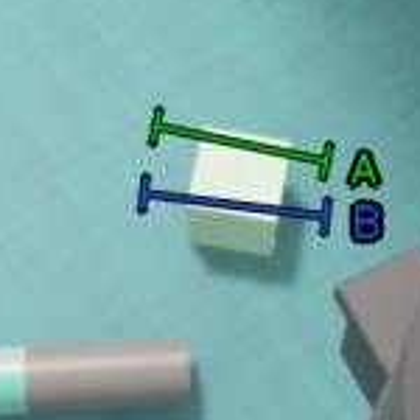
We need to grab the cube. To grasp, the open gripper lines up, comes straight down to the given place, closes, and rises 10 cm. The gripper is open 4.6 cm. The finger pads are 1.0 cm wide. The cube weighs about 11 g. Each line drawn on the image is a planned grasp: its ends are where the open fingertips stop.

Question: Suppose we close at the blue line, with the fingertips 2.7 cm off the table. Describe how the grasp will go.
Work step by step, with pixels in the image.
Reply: Open fingertips: [143, 193] and [326, 216]
Way in: clear.
Between the pads: nothing. They close 0.4 cm short of it.
Answer: The fingers miss it, and close on air.
